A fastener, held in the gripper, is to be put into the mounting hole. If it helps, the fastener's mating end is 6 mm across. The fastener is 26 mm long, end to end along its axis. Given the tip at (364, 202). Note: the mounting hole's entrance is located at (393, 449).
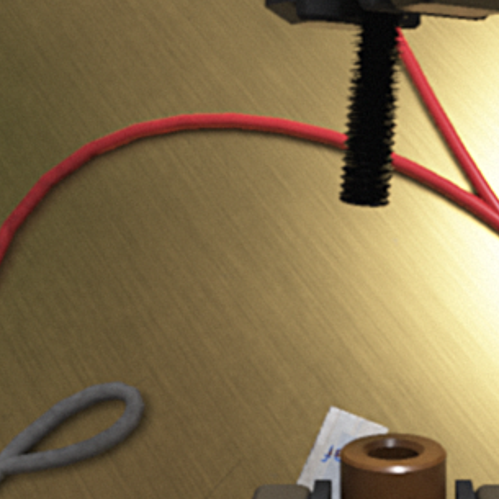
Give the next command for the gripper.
Swing the fastener's back end 5 degrees left and 6 degrees to the far side, pivoting on its tip. Shift the fastener 3.3 mm right and 2.9 mm to the far side. Then slide it straight in.
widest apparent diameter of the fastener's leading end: 51 px
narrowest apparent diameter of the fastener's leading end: 9 px
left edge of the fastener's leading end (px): (338, 200)
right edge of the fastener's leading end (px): (389, 204)
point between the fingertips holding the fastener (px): (392, 19)
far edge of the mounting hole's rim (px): (392, 440)
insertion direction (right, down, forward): [0.00, 0.98, 0.17]
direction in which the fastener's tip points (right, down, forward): [-0.10, 0.96, 0.28]
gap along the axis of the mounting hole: 30.1 mm
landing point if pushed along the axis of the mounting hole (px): (365, 457)
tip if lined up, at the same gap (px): (393, 200)
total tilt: 8 degrees
